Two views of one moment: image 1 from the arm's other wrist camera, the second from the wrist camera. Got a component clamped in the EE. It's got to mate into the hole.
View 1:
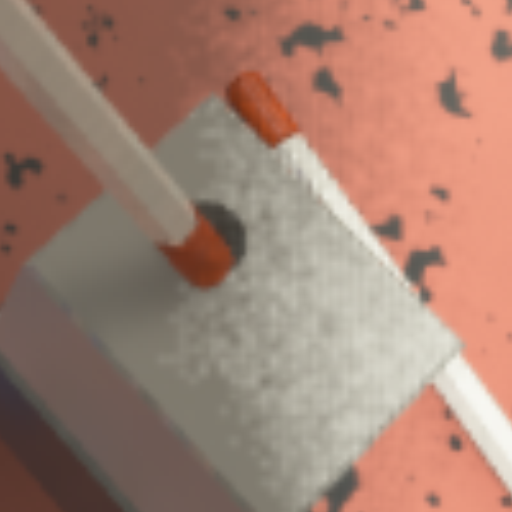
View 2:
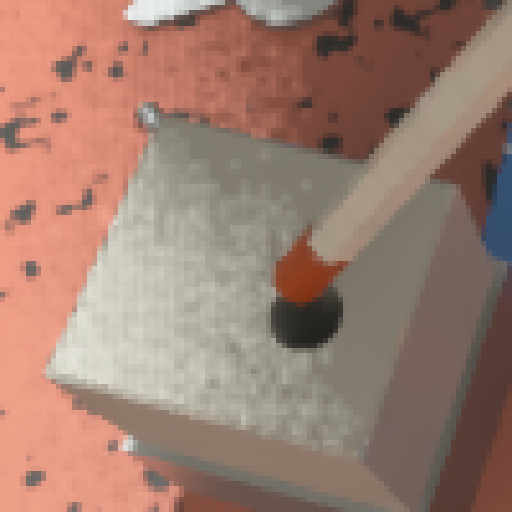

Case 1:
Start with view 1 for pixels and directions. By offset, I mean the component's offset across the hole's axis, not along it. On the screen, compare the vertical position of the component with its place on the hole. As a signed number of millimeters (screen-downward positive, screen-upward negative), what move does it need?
-4.2 mm
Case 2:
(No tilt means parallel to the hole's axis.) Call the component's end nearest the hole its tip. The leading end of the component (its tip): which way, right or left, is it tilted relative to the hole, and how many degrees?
Right, 30°
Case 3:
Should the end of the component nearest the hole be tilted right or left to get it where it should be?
left
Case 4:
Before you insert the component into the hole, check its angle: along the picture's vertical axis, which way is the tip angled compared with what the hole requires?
Down
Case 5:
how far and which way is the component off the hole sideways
1.2 mm left
